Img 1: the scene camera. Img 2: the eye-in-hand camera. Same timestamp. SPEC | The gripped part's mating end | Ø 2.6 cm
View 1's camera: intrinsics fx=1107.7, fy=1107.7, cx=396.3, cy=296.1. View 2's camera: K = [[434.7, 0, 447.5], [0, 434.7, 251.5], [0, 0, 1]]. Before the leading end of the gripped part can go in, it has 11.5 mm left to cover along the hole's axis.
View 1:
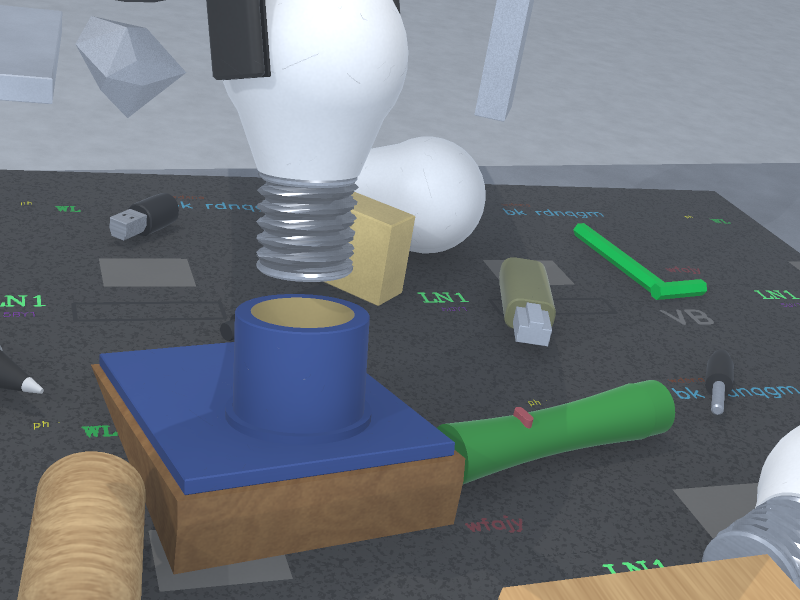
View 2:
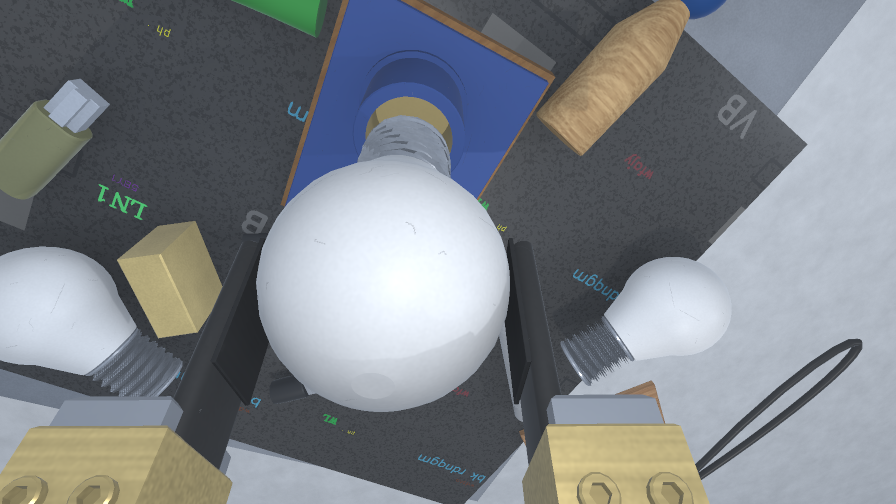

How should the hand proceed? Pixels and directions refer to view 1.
It's lined up and straight, so push it straight in.
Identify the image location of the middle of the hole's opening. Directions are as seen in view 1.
(302, 312)
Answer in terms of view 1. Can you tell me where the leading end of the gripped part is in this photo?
(304, 269)
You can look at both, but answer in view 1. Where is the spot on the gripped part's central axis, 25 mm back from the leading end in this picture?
(308, 175)
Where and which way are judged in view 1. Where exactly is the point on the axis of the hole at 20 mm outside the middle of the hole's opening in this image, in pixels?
(305, 238)
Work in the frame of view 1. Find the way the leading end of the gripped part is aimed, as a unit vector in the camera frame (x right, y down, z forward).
[-0.06, 0.96, 0.27]
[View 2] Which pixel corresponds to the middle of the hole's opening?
(409, 140)
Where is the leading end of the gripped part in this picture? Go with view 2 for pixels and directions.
(406, 156)
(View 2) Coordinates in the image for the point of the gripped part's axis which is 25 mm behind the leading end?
(400, 201)
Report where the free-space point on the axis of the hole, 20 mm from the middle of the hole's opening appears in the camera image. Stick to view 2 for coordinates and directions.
(404, 170)
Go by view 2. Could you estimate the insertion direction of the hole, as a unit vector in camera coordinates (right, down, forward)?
[-0.01, -0.62, 0.79]
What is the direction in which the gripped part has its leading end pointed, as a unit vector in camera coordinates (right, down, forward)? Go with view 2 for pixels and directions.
[-0.01, -0.62, 0.79]
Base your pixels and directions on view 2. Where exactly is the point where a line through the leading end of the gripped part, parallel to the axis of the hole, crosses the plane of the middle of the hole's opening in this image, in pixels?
(409, 140)
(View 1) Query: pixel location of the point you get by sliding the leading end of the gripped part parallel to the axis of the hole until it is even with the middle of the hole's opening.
(302, 312)
